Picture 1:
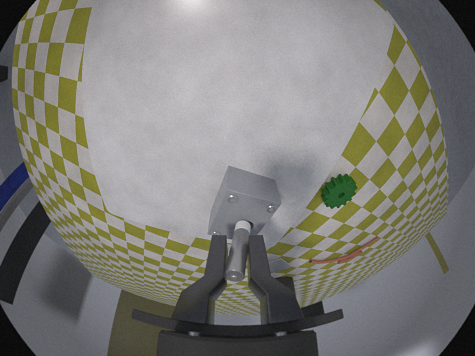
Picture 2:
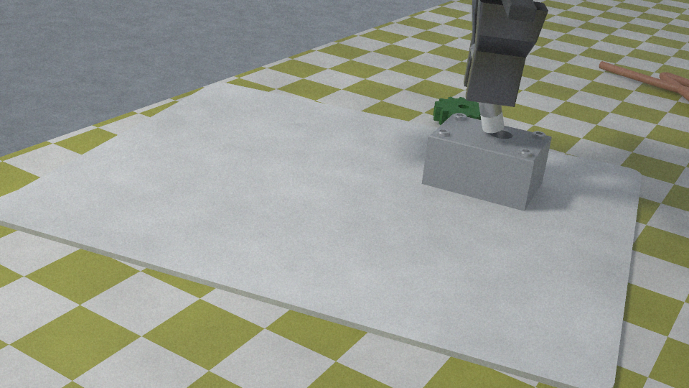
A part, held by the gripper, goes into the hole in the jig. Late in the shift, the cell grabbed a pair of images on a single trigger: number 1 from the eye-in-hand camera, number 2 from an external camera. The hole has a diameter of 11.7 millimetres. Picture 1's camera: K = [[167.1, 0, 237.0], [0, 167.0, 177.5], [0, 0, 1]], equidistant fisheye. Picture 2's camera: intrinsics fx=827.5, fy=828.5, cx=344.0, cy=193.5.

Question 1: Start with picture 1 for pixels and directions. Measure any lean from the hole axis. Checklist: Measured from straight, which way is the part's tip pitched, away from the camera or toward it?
The tip is pitched 17° away from the camera.

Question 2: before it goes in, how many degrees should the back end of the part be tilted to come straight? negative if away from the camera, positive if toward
-17°

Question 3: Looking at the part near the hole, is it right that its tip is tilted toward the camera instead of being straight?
No

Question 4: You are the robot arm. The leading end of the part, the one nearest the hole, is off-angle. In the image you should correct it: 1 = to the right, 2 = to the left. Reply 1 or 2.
2

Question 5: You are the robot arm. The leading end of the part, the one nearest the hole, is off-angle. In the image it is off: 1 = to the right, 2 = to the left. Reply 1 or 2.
1

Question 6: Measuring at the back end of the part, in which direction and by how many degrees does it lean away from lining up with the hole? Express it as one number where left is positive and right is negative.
+7°

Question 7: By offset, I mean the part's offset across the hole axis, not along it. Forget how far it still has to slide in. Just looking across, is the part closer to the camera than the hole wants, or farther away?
closer

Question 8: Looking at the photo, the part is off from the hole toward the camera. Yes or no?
Yes

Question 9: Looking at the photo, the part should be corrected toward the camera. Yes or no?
No

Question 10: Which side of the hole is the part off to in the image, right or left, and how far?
Left, 2.0 mm

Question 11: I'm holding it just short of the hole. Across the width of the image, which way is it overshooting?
To the left.
